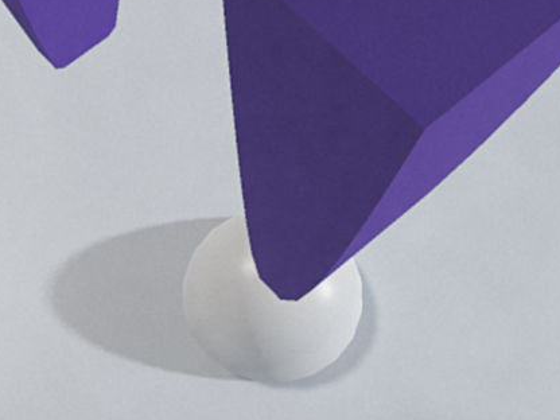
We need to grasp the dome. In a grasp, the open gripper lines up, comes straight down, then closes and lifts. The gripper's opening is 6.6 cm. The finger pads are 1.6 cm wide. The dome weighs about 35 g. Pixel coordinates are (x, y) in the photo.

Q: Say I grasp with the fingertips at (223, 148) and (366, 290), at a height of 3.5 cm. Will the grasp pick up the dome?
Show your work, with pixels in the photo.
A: Way in: clear.
Between the pads: nothing. They close 0.5 cm short of it.
Answer: No
